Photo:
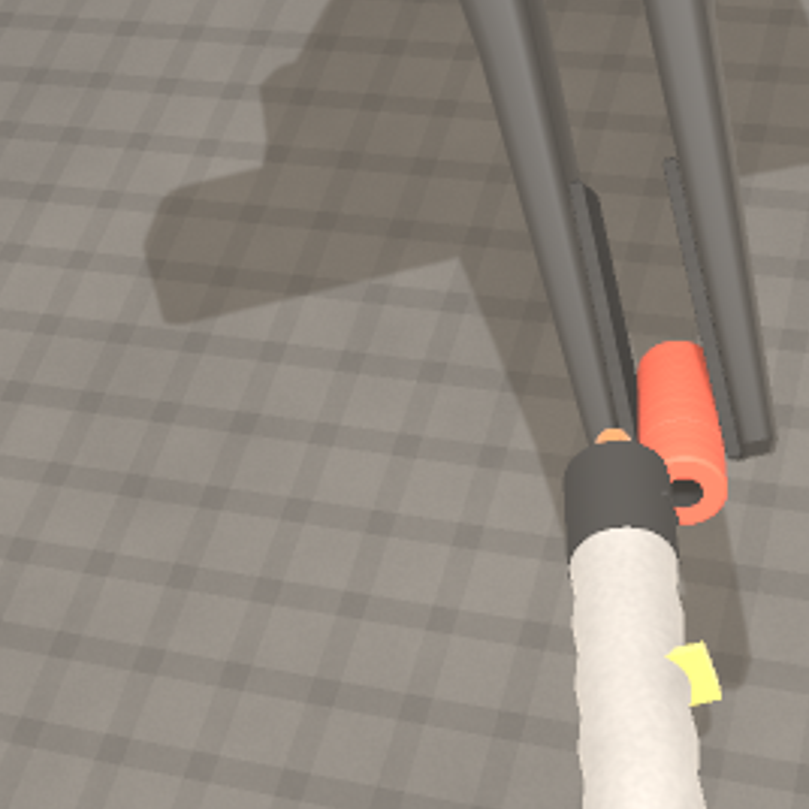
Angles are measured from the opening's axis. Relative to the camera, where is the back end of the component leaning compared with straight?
Away from the camera
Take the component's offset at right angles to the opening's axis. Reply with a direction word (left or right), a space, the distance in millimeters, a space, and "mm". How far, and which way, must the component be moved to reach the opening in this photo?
right 7 mm
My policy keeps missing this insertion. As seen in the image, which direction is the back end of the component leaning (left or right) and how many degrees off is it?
Right, 3 degrees
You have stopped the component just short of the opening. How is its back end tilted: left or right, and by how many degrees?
Right, 3°
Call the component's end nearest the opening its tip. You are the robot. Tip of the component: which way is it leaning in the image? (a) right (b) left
b
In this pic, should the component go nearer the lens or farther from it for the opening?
Farther
